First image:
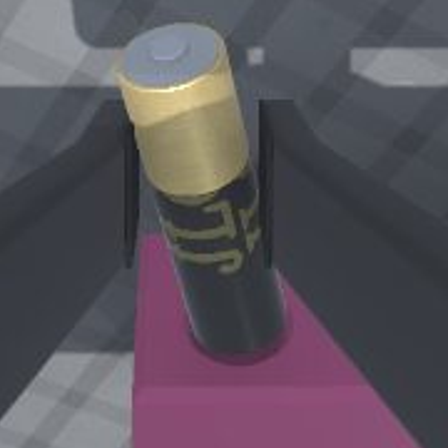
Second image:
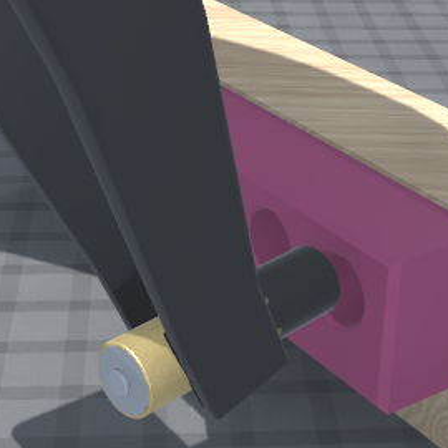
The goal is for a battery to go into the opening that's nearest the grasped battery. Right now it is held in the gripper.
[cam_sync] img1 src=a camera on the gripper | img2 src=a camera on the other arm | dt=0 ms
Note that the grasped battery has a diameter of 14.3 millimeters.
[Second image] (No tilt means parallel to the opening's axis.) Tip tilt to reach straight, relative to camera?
9.0° toward the camera.

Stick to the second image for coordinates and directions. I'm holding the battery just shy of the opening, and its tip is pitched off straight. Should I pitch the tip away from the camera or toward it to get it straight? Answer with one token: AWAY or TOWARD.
TOWARD

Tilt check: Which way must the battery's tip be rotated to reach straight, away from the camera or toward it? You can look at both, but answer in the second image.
The tip must be rotated 9.0° toward the camera.

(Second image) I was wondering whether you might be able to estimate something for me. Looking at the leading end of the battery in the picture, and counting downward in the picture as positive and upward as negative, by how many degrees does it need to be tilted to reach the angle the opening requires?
+6.9°

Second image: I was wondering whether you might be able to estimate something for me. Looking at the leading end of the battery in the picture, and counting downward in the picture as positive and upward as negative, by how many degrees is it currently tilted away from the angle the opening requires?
-6.9°

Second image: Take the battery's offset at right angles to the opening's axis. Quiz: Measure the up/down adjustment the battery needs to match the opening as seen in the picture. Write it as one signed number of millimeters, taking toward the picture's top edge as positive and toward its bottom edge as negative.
-3.9 mm

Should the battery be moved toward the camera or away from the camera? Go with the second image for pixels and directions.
away from the camera
